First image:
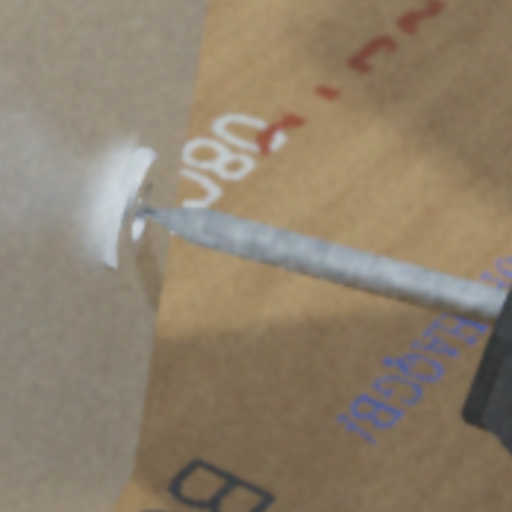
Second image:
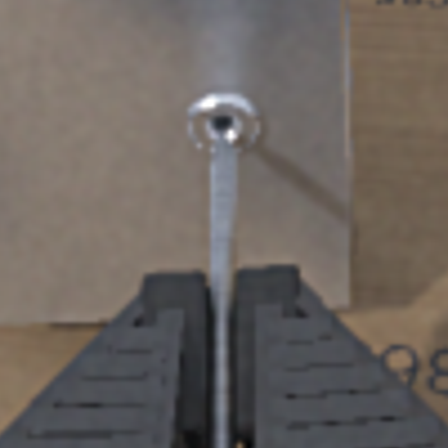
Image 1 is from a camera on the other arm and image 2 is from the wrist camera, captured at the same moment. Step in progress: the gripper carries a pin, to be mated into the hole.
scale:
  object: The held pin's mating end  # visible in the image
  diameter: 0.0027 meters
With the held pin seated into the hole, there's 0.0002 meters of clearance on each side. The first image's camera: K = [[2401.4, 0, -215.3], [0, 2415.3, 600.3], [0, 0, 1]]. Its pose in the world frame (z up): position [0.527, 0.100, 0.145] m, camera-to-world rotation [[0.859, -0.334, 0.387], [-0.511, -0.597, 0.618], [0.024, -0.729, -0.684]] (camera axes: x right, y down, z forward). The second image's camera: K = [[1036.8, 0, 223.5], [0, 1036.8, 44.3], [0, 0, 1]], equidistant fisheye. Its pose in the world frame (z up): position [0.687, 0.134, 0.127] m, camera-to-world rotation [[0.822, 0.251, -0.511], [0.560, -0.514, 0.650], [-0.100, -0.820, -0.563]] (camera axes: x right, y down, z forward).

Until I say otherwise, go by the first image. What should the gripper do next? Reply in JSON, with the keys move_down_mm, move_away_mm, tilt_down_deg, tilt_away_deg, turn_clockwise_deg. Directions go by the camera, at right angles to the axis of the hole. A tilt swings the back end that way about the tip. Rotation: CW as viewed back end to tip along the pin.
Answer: {"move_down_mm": 0.1, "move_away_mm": 0.1, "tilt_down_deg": 0, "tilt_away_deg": 0, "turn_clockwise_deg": 0}

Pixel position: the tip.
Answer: (144, 211)

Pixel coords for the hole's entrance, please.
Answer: (142, 211)

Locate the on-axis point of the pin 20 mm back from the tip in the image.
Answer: (418, 286)

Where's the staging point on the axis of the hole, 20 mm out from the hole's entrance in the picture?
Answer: (415, 287)

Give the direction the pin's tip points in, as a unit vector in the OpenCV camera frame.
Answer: [-0.91, -0.31, 0.29]

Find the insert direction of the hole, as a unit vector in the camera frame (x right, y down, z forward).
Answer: [-0.90, -0.31, 0.30]

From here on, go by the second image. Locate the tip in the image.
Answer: (223, 128)

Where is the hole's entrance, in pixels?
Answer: (223, 128)

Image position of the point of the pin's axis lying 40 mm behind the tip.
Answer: (222, 398)

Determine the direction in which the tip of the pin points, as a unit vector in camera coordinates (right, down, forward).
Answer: [0.00, -0.57, 0.82]

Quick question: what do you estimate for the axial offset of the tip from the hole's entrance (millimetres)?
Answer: 0 mm

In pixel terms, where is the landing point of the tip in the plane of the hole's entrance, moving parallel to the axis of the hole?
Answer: (223, 127)

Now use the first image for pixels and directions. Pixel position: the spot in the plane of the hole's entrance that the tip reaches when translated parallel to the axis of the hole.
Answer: (142, 210)

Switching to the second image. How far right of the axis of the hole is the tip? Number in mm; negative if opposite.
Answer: 0
